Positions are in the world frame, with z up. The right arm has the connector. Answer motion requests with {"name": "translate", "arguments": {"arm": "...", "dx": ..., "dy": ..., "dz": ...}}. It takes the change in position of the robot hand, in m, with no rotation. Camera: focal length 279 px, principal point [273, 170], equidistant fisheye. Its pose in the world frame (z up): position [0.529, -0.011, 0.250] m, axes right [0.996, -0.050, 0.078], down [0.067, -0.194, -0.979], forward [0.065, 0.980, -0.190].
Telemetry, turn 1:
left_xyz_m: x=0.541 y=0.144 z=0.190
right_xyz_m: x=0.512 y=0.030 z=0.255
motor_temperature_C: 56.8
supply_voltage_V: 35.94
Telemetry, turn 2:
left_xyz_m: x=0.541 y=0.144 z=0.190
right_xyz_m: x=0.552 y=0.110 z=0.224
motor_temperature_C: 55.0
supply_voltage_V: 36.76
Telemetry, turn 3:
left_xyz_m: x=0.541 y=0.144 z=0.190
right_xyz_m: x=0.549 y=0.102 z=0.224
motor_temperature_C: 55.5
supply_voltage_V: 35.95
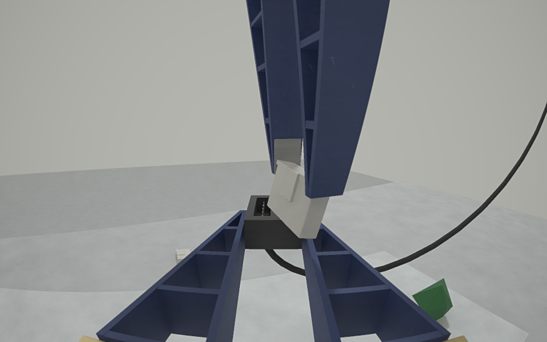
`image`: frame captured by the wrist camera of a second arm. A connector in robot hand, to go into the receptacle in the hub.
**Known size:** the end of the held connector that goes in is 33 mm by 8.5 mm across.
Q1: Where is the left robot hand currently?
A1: x=0.541 y=0.144 z=0.190
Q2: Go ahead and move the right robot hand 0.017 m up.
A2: {"name": "translate", "arguments": {"arm": "right", "dx": 0.000, "dy": 0.000, "dz": 0.017}}
